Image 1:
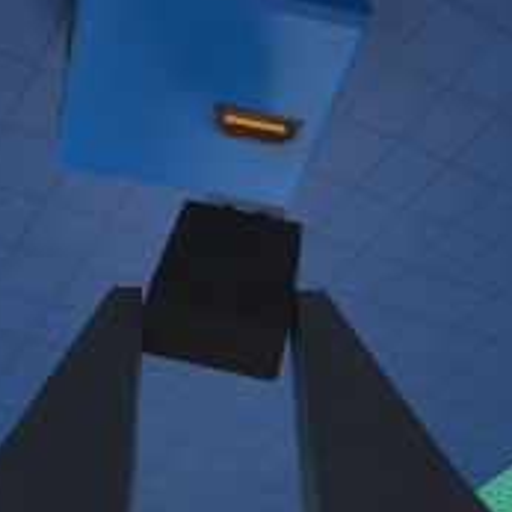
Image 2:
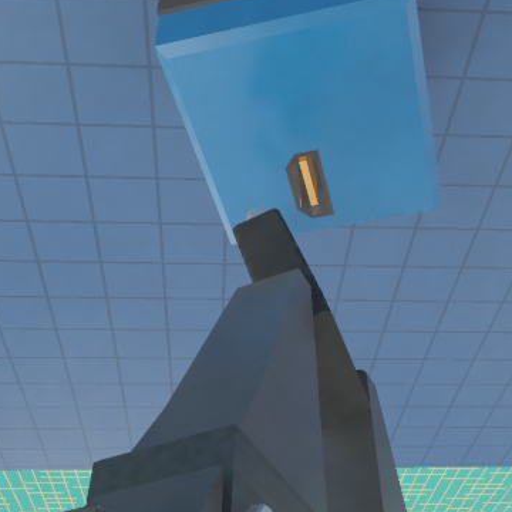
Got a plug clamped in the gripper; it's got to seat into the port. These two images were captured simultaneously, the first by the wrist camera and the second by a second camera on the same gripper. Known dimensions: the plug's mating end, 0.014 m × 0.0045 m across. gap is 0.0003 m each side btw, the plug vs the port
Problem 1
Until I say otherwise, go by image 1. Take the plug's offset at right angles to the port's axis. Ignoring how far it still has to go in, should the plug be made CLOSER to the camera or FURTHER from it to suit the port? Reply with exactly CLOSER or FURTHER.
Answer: CLOSER
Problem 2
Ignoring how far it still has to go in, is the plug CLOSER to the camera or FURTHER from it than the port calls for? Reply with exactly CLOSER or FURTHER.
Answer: FURTHER
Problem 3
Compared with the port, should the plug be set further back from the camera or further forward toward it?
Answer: Further forward
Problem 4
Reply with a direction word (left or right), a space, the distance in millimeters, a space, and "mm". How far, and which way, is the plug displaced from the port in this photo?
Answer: left 2.9 mm
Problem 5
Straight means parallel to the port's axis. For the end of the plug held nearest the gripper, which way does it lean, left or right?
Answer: left
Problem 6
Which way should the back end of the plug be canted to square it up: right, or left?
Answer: It should be canted right.
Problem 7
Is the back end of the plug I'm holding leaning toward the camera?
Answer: Yes.
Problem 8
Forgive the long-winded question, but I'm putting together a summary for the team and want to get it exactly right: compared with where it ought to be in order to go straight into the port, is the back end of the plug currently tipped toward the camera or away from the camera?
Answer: Toward
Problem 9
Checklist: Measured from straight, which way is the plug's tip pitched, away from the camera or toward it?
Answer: The tip is pitched 19° away from the camera.
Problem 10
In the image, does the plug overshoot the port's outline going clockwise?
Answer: No.
